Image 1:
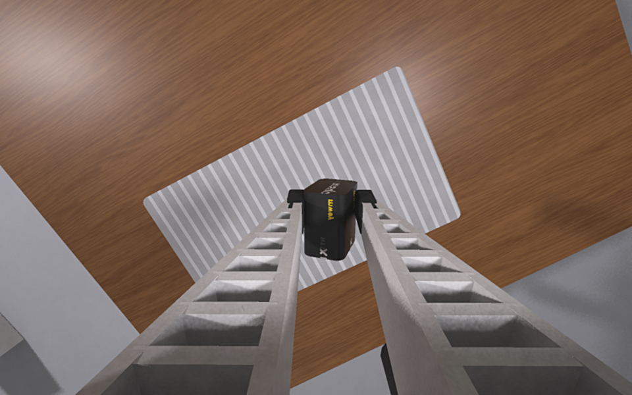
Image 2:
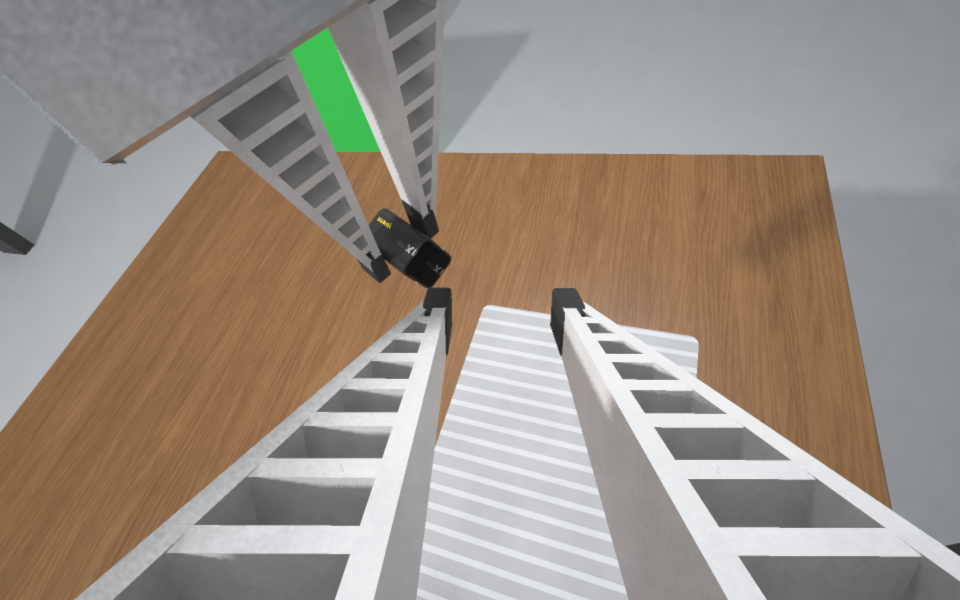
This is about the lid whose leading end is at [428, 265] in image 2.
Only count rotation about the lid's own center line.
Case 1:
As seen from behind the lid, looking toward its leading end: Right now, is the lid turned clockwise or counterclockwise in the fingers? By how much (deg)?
19 degrees clockwise
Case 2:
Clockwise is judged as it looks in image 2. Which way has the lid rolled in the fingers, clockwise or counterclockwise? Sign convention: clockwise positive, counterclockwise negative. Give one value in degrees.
-19
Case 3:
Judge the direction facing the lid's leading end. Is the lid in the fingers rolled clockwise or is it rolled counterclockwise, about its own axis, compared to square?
Counterclockwise
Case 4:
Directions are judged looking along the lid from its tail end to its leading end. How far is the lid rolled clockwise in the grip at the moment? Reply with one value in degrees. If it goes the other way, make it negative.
19
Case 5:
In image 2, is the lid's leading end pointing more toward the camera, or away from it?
Toward
